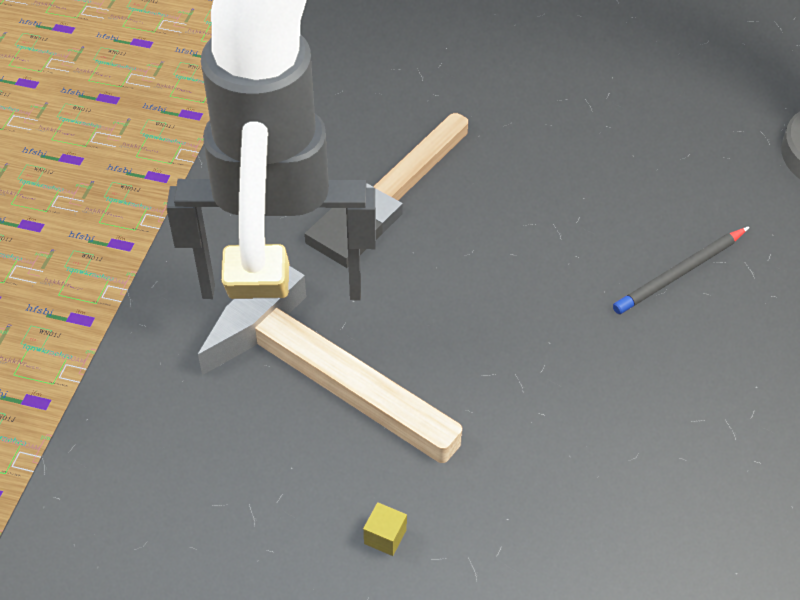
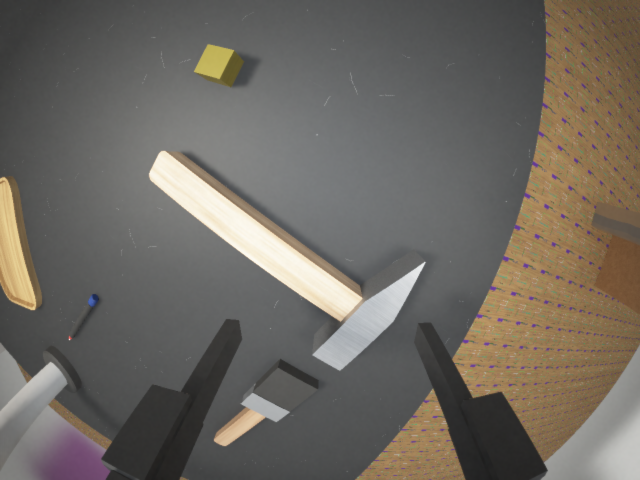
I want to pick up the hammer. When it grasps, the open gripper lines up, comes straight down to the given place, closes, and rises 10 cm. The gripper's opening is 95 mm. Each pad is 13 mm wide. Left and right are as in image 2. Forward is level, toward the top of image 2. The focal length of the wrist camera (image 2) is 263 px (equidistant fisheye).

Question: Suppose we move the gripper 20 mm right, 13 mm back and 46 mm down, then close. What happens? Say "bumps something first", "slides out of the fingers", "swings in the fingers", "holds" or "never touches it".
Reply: holds
